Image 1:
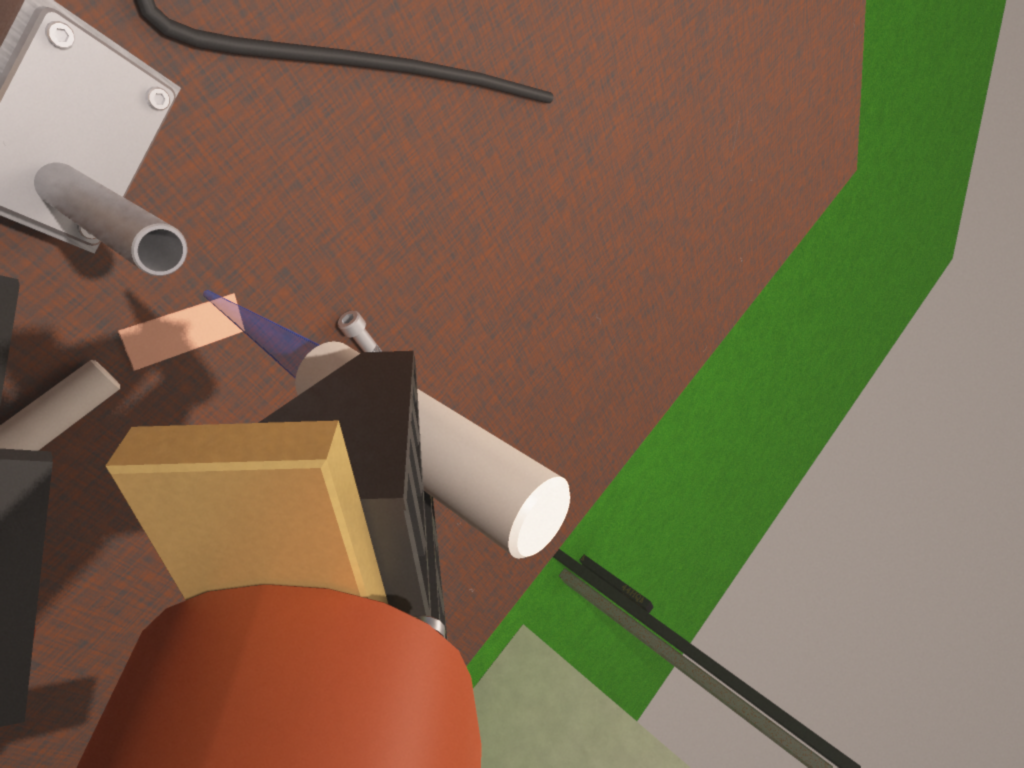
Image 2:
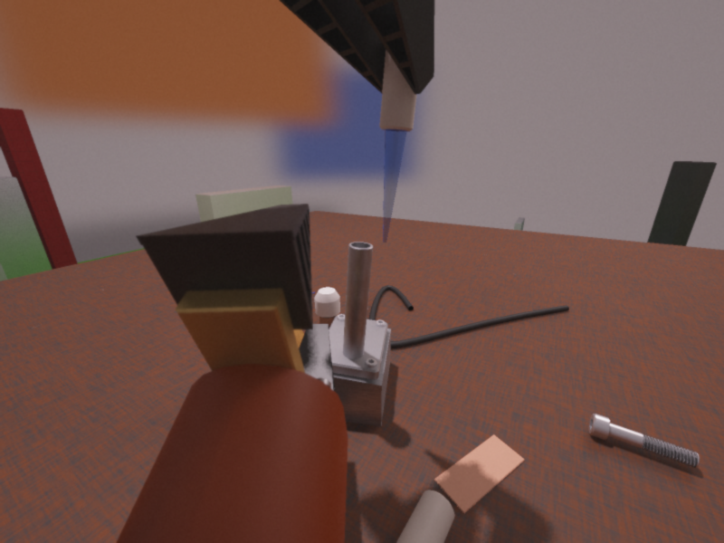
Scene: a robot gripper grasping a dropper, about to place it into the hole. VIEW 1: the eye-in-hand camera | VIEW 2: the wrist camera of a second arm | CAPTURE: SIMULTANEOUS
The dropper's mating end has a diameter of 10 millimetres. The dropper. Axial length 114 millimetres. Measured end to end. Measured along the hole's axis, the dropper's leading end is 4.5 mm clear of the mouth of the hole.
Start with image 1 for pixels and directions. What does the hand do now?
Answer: Shift the dropper 5.9 mm to the left and 12.5 mm toward the top of the picture. Then guide it straight in.

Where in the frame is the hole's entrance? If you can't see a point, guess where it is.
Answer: (160, 250)

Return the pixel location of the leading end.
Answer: (206, 293)

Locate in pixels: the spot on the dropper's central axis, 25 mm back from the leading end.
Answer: (257, 327)

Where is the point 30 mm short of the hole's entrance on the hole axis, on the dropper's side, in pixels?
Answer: (221, 289)

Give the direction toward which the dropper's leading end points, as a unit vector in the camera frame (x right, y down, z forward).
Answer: [-0.73, -0.40, 0.55]

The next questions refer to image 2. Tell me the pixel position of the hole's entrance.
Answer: (360, 245)

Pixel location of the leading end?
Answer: (384, 242)

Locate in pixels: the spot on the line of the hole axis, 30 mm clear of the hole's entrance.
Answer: (365, 187)

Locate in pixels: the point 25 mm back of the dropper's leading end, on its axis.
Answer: (389, 192)

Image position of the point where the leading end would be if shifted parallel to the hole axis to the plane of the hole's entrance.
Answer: (383, 250)

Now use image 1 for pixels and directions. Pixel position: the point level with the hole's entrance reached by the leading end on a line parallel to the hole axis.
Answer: (198, 288)
